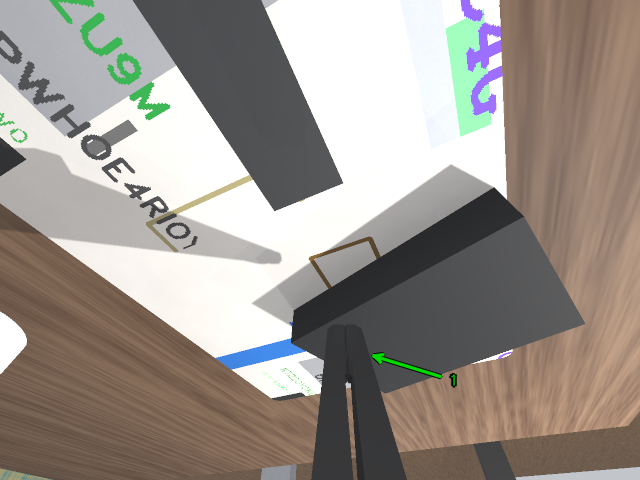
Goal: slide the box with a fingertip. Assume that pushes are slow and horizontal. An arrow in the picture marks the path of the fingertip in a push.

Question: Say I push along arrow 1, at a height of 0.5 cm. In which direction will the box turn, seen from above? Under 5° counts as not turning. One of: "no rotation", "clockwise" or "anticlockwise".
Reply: clockwise

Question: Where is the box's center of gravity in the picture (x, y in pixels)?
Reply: (426, 316)
